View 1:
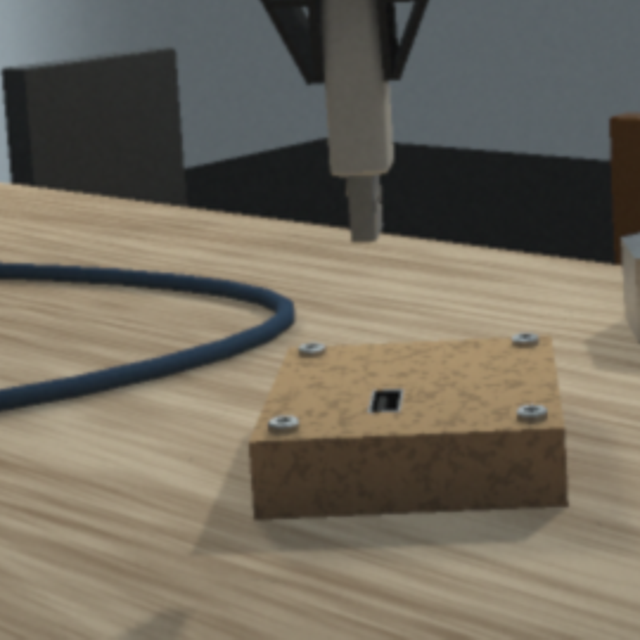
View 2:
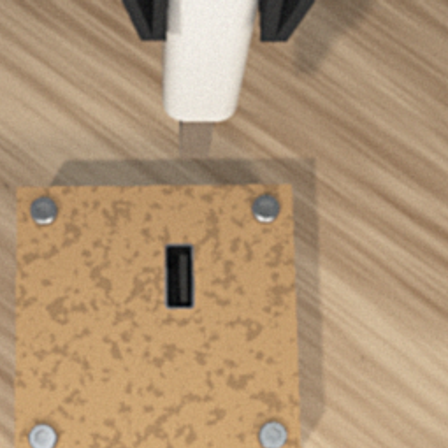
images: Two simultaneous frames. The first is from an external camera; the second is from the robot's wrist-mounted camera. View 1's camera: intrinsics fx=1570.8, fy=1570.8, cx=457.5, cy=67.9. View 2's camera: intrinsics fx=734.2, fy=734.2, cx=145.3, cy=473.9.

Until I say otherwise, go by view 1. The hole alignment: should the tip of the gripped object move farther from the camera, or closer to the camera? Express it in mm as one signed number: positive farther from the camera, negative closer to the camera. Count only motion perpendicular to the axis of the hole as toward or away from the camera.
11
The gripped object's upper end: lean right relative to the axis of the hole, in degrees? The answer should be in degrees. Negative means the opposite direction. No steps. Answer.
-0.1
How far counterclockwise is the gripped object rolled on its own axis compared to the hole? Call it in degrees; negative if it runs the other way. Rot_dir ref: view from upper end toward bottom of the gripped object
-1.1
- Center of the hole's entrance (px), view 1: (386, 400)
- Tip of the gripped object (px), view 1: (367, 235)
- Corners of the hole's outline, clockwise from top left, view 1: (374, 390), (401, 389), (397, 411), (370, 412)
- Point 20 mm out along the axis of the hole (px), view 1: (379, 295)
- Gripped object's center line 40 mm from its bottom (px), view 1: (352, 8)
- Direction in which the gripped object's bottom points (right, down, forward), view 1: [0.05, 0.99, 0.11]
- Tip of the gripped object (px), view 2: (193, 121)
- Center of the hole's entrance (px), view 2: (179, 276)
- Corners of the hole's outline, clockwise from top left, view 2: (166, 246), (191, 245), (192, 307), (167, 307)
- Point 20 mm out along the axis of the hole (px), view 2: (185, 232)
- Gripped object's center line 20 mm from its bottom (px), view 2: (204, 28)
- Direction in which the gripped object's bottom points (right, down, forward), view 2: [0.00, 0.11, 0.99]
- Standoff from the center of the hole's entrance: 34 mm
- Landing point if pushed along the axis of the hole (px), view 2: (182, 221)
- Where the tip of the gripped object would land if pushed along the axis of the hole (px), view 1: (378, 421)
